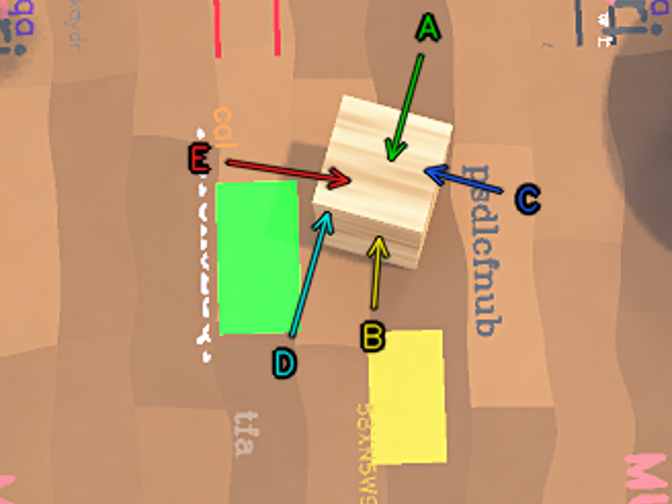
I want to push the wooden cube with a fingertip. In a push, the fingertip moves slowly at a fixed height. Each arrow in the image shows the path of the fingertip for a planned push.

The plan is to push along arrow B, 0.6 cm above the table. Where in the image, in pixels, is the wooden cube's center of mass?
(382, 188)

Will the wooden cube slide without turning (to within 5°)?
Yes
